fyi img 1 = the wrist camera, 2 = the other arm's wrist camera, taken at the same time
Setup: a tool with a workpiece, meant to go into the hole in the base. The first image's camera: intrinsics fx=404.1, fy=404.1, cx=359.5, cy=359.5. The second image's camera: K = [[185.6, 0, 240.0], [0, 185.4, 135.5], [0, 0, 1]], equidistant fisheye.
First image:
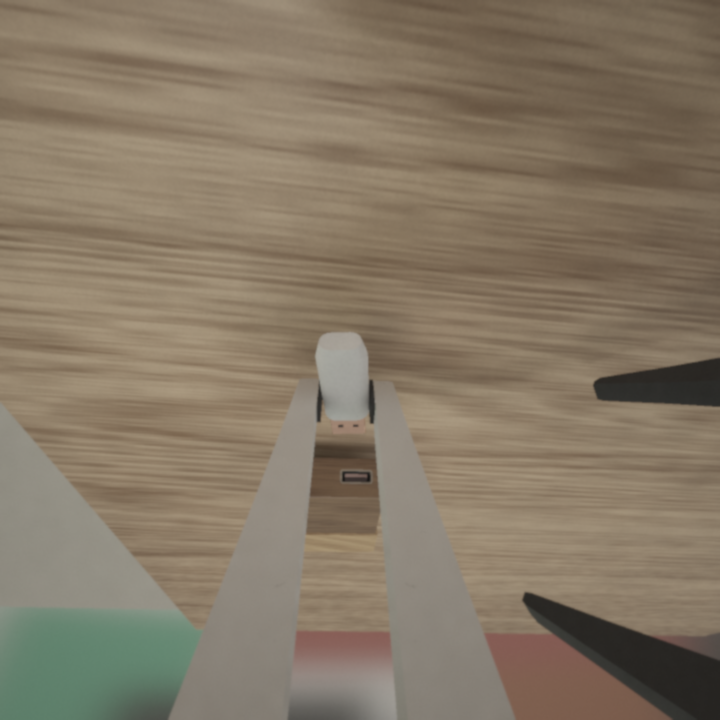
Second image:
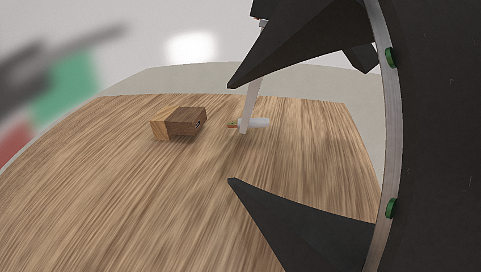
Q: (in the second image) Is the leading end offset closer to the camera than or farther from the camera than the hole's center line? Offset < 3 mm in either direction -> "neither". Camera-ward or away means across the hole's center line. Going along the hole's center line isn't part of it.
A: Farther
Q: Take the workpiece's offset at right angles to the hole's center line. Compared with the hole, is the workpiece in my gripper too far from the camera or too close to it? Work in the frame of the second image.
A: It's too far from the camera.
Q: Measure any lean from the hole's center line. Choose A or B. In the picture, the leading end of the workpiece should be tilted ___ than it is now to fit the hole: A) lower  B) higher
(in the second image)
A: B
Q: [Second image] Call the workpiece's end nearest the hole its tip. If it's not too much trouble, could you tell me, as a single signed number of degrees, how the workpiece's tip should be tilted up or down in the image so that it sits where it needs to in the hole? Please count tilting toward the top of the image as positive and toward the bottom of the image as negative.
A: +6°
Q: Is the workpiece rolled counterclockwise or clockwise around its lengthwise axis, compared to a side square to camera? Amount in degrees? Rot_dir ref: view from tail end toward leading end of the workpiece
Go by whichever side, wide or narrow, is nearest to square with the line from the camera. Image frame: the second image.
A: Unclear from this view: somewhere between 7° clockwise and 39° counterclockwise. A closer look or another angle would help.
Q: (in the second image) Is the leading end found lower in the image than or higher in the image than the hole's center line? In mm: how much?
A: Higher, 2.5 mm
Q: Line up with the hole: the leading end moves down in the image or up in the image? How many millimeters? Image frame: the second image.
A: Down, 2.5 mm
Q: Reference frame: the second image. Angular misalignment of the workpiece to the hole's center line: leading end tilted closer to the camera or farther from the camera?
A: Closer
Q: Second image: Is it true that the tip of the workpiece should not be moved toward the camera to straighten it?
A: Yes
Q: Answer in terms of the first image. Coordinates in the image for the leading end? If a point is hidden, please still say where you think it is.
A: [349, 428]
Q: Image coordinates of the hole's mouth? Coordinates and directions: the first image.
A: [356, 476]
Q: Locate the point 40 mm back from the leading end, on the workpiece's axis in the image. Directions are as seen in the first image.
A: [341, 358]
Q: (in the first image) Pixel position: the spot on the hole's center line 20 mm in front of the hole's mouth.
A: [359, 453]
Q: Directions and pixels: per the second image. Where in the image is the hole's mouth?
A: [197, 124]
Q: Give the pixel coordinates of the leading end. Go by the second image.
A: [228, 124]
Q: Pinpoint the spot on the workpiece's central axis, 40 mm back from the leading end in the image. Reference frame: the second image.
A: [262, 122]
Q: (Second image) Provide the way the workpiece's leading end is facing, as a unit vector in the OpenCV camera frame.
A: [-0.99, 0.03, 0.16]
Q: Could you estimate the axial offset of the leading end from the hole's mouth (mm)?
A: 37.4 mm
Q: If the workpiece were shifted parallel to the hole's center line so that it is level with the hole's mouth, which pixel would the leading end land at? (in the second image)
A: [199, 122]
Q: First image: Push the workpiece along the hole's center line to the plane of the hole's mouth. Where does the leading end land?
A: [345, 476]
